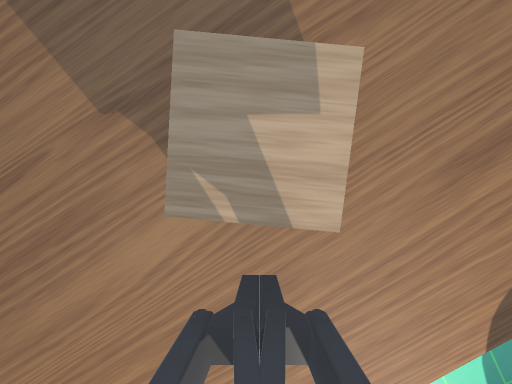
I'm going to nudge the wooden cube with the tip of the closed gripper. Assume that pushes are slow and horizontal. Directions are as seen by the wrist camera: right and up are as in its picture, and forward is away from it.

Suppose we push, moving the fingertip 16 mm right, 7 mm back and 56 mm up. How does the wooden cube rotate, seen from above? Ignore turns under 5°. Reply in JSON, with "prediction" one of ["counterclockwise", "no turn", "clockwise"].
{"prediction": "counterclockwise"}

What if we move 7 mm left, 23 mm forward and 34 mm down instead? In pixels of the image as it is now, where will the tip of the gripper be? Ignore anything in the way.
(246, 337)

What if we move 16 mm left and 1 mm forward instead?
(225, 289)
